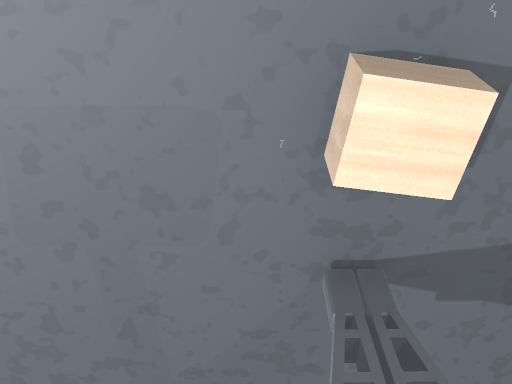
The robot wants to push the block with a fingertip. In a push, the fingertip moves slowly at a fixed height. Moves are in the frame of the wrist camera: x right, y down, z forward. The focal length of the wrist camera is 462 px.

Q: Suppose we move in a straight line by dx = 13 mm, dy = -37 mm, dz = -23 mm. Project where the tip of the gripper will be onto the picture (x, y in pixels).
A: (418, 156)

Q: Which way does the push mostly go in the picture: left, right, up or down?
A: up

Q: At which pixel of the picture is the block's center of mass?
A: (401, 127)

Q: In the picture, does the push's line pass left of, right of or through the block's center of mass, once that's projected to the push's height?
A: Right of it

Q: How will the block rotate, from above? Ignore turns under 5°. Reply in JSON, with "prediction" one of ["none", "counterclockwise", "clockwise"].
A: {"prediction": "counterclockwise"}

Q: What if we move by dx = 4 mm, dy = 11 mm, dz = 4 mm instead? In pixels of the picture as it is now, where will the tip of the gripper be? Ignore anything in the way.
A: (361, 308)
